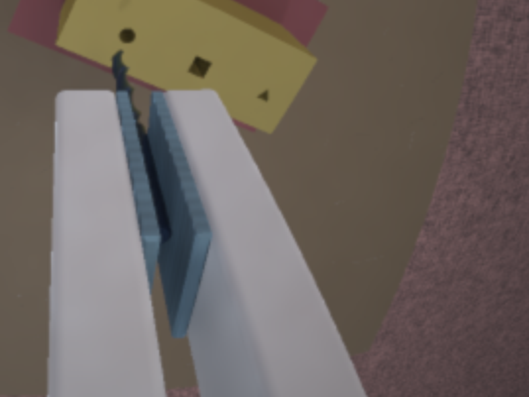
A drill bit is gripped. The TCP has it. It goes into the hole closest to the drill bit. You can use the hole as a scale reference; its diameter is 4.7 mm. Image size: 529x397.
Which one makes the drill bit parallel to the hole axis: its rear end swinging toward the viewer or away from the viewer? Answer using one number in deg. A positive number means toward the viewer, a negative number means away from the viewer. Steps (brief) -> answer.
If it were straight, the drill bit would be seen about 22° from end-on
It's seen about 24° from end-on
Its rear end leans 24 - 22 = 2° away from the viewer, so its leading end points toward the viewer
=> 2

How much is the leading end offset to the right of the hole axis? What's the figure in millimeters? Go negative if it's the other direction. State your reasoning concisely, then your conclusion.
Leading end at (117, 55), hole at (127, 35)
Gap along the axis ≈ 9.2 mm
Pushed straight in, it lands at (115, 43)
Its miss has a component of 13.3 px to the left
Scale that way ≈ 3.51 px/mm
Offset = 13.3 / 3.51 = 3.8 mm
=> -3.8

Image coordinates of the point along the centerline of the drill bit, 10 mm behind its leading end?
(121, 71)

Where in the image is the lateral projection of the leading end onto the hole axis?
(130, 47)

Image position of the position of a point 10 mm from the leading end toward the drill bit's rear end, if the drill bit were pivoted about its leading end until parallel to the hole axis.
(119, 70)
